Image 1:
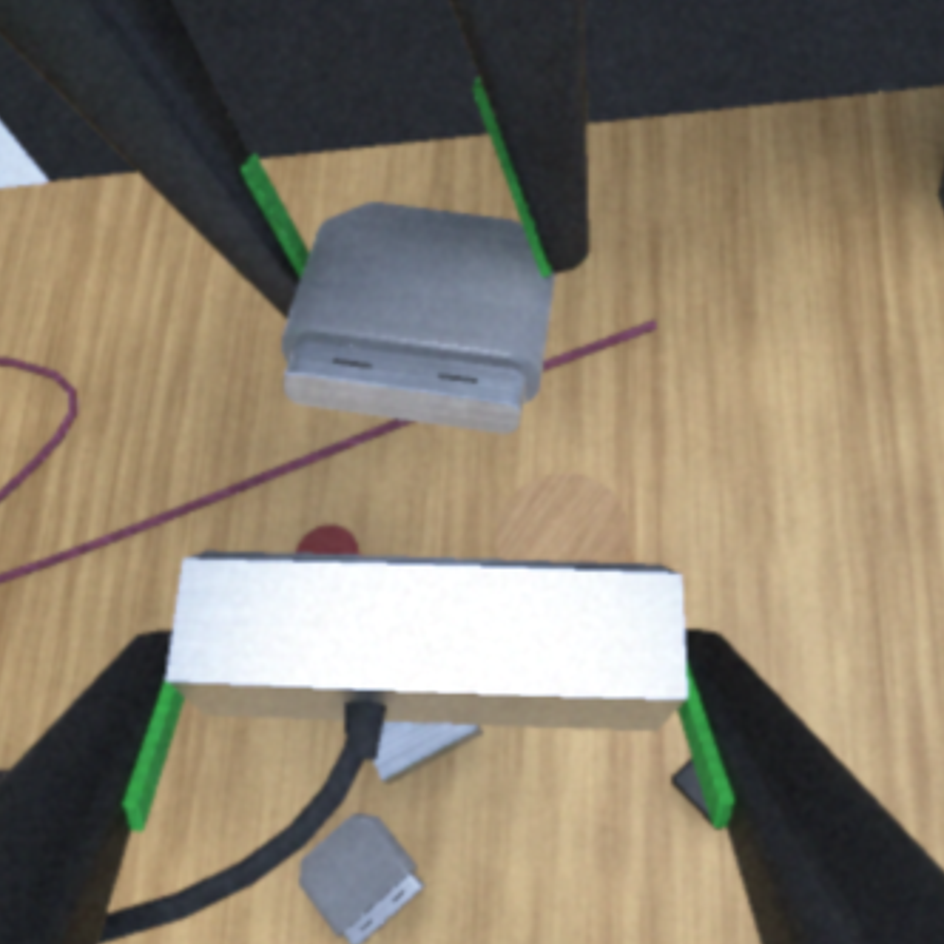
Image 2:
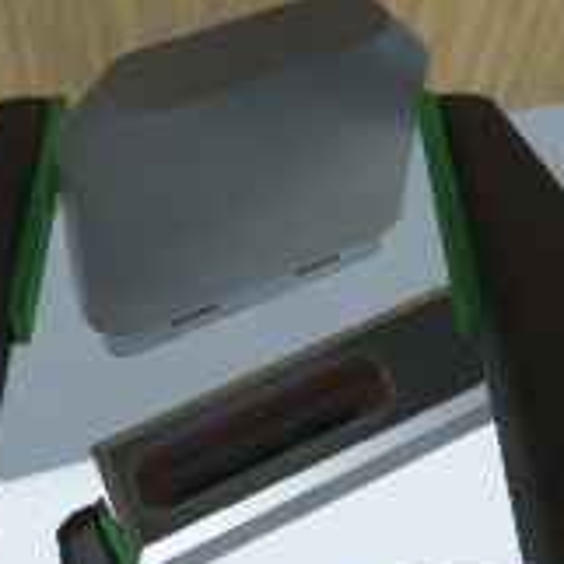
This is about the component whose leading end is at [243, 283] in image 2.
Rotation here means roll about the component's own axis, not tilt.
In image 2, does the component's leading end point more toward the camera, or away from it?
away
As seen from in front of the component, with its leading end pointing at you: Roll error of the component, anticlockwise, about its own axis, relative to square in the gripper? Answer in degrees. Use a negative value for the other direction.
-26
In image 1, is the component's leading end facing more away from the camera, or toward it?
toward
